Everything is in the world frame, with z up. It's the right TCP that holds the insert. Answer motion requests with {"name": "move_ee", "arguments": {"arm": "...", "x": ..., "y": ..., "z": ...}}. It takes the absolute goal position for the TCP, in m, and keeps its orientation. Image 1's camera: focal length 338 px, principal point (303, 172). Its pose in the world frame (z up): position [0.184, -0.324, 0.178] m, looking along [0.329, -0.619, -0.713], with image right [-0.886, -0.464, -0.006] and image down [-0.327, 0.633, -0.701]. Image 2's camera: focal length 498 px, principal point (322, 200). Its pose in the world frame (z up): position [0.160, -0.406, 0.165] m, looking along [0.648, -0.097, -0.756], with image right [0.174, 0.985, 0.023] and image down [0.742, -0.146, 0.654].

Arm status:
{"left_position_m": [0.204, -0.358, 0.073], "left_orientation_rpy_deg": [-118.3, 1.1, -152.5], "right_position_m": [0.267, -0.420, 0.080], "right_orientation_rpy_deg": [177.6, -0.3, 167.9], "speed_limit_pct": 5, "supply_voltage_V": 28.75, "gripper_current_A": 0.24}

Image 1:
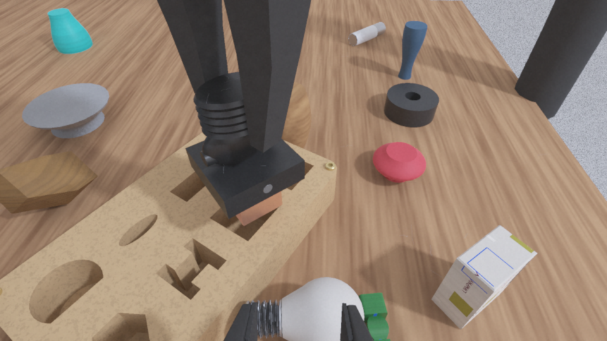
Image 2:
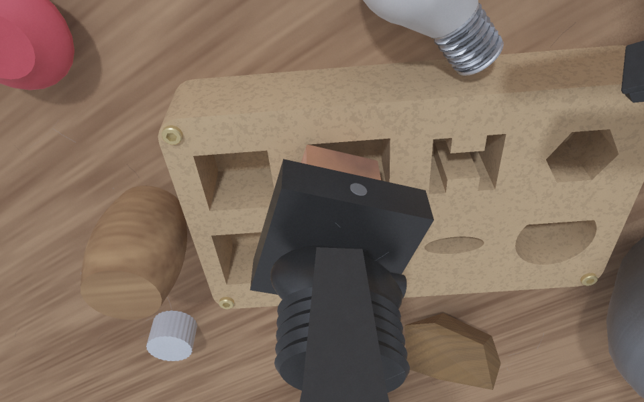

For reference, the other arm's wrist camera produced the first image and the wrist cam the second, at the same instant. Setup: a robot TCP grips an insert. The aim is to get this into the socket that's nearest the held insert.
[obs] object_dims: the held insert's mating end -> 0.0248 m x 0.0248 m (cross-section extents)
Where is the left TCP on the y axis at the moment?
-0.358 m
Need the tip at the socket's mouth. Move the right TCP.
{"name": "move_ee", "arguments": {"arm": "right", "x": 0.268, "y": -0.413, "z": 0.078}}
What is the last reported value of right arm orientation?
[177.6, -0.3, 167.9]
